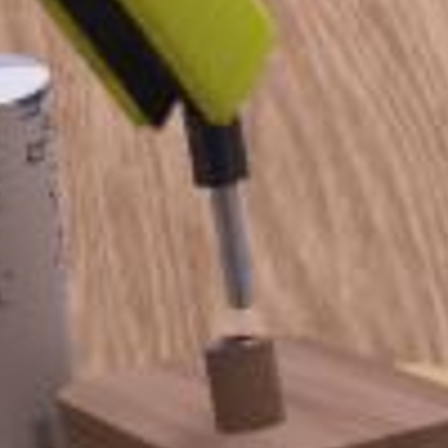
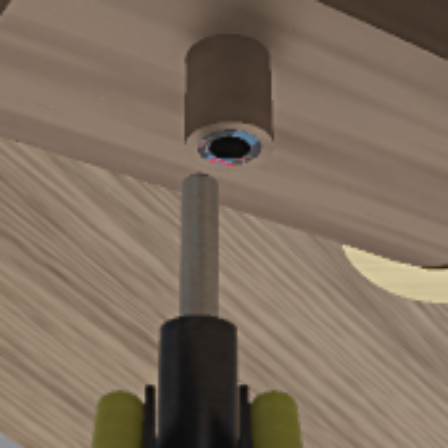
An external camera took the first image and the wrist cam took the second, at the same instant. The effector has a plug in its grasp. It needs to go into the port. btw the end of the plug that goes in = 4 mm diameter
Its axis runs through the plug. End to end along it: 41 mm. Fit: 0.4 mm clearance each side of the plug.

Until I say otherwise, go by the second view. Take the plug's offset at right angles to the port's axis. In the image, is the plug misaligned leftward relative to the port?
Yes
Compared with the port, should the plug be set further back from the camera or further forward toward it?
Further back
